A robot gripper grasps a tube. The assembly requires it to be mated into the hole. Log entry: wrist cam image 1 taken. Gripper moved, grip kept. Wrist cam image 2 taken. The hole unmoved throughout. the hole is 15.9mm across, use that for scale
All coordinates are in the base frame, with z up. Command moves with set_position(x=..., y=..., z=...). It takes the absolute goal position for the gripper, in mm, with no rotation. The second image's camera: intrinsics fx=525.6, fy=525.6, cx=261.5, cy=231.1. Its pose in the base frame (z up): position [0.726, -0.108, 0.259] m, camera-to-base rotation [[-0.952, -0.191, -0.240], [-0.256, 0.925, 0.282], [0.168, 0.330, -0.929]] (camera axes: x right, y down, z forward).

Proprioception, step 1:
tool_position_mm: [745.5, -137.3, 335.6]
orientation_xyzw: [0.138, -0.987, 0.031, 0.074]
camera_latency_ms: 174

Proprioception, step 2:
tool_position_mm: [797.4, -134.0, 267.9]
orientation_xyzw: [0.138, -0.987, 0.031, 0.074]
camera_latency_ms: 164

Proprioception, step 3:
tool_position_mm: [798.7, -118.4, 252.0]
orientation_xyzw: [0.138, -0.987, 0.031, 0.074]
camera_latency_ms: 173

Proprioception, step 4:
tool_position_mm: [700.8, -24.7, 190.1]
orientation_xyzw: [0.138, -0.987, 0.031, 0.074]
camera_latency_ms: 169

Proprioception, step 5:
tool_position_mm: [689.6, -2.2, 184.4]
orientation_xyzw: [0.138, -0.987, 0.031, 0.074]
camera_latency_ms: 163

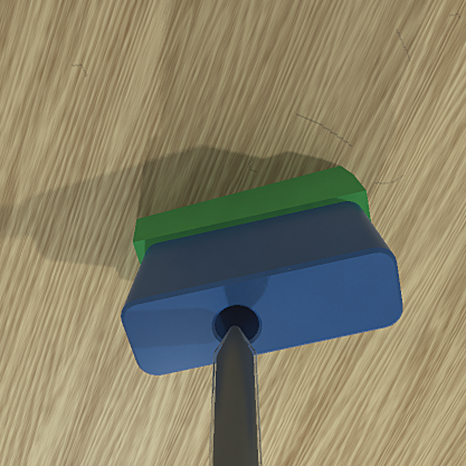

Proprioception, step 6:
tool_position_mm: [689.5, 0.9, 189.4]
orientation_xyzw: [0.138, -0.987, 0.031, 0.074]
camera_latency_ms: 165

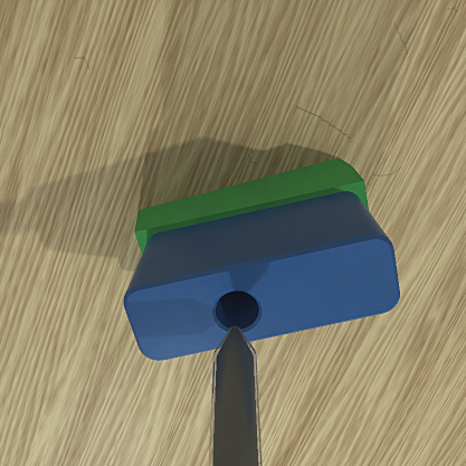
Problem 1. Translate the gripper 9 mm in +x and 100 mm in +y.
set_position(x=698.5, y=100.9, z=189.4)

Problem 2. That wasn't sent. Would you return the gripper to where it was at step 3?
set_position(x=798.7, y=-118.4, z=252.0)

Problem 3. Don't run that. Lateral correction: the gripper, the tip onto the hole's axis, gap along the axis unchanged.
set_position(x=689.3, y=-1.7, z=189.6)
